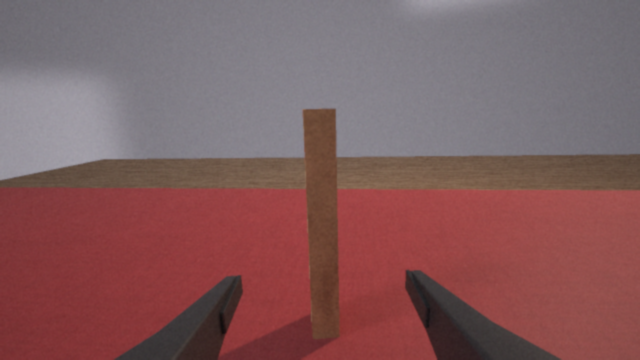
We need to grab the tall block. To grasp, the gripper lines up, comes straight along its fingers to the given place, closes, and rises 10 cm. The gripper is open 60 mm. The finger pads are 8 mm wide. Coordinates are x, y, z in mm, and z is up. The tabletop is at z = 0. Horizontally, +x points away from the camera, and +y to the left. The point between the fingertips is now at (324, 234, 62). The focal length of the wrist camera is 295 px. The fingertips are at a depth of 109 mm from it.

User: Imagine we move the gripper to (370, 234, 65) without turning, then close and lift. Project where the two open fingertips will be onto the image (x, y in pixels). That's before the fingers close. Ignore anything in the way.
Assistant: (264, 226) and (380, 223)

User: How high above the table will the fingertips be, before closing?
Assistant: 65 mm

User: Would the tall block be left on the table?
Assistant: No.

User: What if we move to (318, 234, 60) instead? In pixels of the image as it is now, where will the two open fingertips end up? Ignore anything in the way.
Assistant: (238, 297) and (409, 292)

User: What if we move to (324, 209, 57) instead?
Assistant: (309, 292) and (471, 287)

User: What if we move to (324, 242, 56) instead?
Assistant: (223, 296) and (384, 291)

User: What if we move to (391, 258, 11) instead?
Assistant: (239, 294) and (334, 291)
